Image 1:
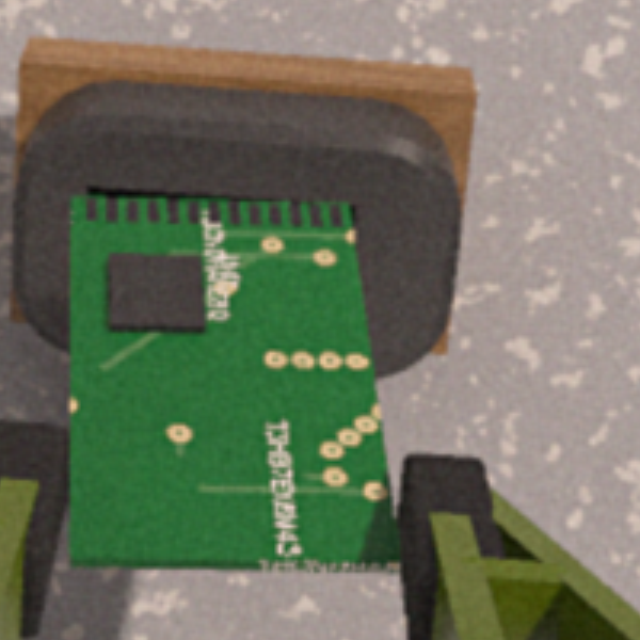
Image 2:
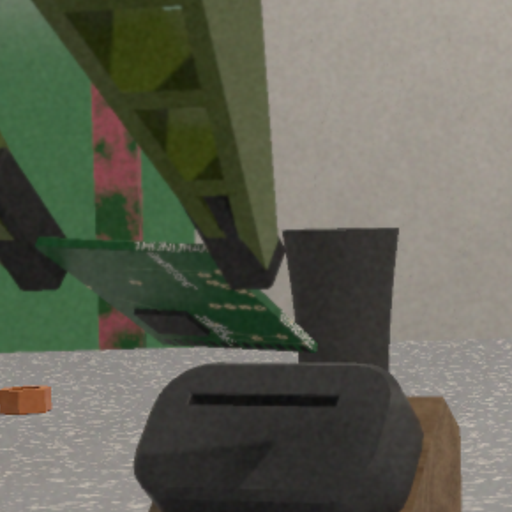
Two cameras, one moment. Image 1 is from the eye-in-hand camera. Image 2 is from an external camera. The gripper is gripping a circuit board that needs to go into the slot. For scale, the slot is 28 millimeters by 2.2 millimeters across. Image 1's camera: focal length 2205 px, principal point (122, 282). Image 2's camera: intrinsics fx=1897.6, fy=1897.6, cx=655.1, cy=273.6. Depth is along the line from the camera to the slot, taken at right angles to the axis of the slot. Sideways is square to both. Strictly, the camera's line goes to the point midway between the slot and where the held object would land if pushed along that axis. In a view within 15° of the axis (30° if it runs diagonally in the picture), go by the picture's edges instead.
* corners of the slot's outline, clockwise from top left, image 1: (86, 187), (355, 207), (353, 227), (85, 207)
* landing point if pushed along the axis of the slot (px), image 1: (213, 170)
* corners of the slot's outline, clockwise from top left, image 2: (191, 393), (338, 395), (335, 406), (187, 404)
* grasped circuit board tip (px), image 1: (209, 205)
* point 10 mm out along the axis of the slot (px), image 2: (240, 366)
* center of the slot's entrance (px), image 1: (219, 207)
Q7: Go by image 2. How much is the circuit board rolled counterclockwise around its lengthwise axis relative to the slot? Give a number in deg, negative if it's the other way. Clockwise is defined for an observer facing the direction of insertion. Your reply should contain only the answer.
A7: 0
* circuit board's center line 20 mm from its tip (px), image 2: (195, 306)
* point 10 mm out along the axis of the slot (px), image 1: (216, 241)
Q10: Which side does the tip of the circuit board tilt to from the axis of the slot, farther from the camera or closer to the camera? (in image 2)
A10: farther
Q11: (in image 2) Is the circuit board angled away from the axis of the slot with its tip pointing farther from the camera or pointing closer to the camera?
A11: farther
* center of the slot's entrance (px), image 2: (262, 399)
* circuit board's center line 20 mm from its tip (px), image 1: (219, 339)
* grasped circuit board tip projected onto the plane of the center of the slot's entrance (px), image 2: (263, 380)
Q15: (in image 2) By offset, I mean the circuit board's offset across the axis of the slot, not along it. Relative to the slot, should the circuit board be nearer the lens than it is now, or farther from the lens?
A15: Nearer
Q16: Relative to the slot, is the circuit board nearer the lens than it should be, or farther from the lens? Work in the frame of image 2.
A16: Farther
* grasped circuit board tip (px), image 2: (240, 344)
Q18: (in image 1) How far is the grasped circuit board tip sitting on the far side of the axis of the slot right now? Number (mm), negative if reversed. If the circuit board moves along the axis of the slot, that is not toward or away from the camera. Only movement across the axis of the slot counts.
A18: -4
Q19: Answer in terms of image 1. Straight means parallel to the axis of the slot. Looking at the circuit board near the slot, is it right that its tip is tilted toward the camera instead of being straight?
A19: Yes
